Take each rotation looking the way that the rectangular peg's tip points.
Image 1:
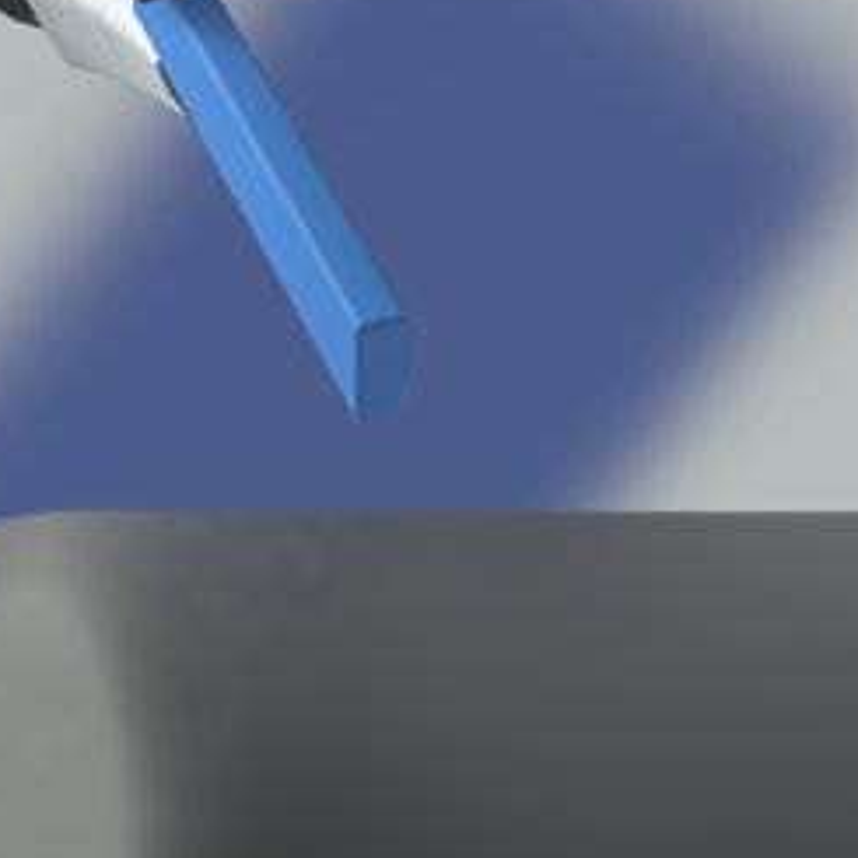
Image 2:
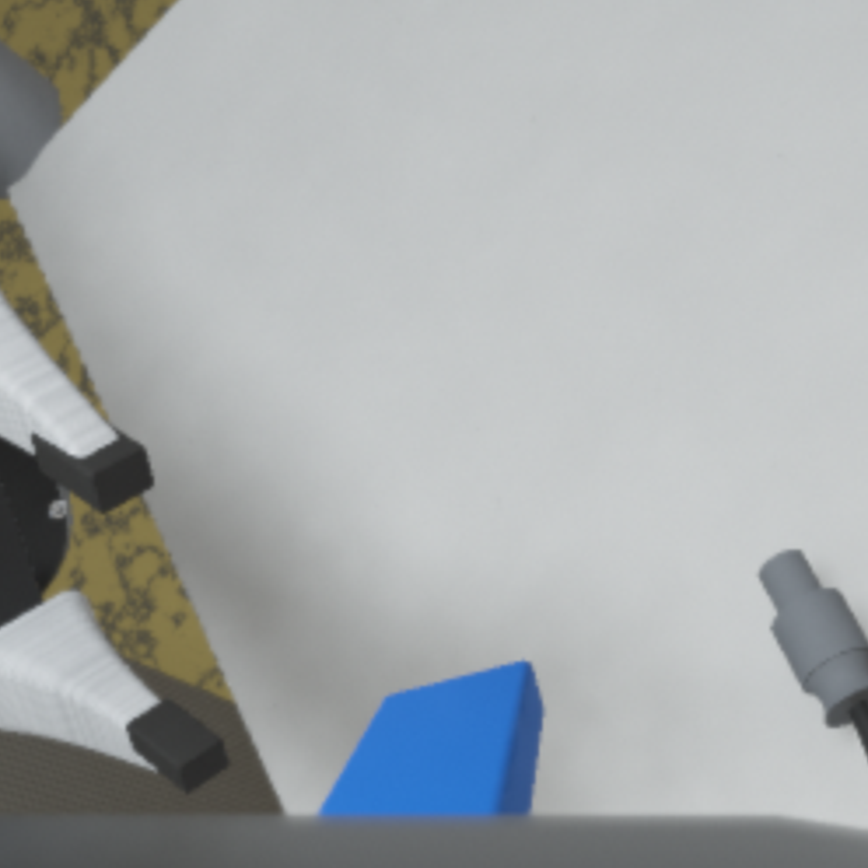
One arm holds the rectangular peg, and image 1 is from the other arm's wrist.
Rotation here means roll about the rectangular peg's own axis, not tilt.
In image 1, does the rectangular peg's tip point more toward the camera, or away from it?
Toward
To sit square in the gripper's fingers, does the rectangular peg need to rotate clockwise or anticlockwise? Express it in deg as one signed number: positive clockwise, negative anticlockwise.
16
